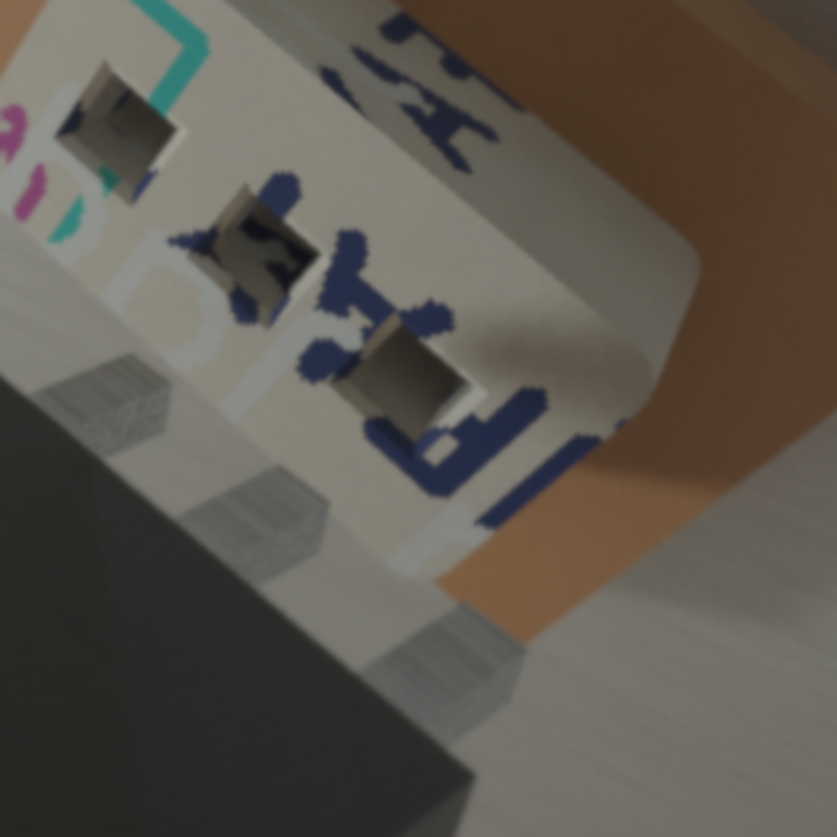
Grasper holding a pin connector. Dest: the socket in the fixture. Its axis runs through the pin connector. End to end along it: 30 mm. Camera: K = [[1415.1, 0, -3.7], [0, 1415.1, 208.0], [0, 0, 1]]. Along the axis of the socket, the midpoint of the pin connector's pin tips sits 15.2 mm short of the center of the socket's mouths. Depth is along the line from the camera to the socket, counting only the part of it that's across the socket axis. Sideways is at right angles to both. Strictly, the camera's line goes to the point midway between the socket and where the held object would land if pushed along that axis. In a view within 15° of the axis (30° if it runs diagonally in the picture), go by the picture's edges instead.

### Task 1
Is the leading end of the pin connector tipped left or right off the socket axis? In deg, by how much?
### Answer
16 deg right
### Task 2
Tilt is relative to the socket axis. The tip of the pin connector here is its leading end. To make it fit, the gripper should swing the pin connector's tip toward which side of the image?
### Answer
Left
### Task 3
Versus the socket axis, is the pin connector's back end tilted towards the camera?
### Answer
No
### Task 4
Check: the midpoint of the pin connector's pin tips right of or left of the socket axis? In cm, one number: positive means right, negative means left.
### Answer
+1.14
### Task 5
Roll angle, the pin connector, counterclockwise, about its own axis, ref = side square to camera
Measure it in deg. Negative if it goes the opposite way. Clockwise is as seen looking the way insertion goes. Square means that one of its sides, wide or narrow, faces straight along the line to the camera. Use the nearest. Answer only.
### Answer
+34
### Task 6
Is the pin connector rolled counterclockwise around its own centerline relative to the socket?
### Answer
Yes
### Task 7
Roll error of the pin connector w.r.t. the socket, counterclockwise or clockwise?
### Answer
Counterclockwise
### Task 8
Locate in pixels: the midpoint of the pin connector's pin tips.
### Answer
[299, 508]
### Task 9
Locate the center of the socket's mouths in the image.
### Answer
[257, 257]
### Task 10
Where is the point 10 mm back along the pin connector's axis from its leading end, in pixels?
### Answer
[163, 581]
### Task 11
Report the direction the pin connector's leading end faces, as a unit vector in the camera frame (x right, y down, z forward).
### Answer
[0.79, -0.25, 0.56]
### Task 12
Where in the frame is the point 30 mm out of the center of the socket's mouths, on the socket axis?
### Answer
[8, 476]
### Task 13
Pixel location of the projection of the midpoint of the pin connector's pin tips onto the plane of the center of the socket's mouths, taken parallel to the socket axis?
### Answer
[389, 389]
